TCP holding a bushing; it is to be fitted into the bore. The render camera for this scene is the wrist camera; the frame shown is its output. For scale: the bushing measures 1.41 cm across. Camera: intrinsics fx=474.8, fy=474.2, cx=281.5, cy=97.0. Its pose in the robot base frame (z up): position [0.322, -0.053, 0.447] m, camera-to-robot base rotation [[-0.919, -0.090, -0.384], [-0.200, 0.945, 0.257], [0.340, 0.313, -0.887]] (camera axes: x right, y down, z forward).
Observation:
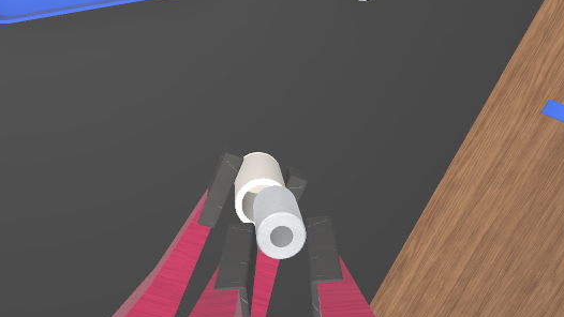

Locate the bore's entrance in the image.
[262, 204]
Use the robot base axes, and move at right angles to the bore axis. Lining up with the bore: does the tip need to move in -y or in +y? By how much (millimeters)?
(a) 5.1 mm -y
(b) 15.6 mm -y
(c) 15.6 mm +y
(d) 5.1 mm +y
d
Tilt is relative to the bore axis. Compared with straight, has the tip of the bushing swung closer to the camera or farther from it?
farther
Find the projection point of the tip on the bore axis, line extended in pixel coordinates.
[264, 219]
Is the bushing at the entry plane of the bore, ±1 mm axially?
no
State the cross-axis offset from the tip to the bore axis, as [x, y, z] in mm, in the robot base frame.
[2.4, 5.1, -0.2]
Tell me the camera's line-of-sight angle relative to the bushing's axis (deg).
23
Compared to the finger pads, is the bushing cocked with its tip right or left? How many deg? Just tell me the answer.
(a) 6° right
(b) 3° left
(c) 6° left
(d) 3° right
c
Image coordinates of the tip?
[274, 206]
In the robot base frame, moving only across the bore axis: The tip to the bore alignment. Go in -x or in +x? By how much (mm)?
2.4 mm +x
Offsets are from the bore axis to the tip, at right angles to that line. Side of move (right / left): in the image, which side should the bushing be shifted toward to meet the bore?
Left
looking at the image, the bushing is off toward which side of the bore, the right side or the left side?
the right side
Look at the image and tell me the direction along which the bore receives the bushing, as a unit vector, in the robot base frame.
[-0.25, 0.07, -0.96]
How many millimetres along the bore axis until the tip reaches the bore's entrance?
11.4 mm
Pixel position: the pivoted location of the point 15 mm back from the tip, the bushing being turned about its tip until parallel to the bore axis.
[279, 228]
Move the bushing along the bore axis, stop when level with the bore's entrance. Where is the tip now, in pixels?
[271, 191]
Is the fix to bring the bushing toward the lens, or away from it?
Away from the lens, 3.9 mm.
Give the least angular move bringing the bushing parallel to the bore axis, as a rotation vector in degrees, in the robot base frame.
[-2, -1, 0]
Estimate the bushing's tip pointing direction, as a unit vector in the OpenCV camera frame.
[-0.10, -0.17, 0.98]
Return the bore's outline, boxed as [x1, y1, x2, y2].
[241, 184, 283, 223]
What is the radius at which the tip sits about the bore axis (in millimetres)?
5.6
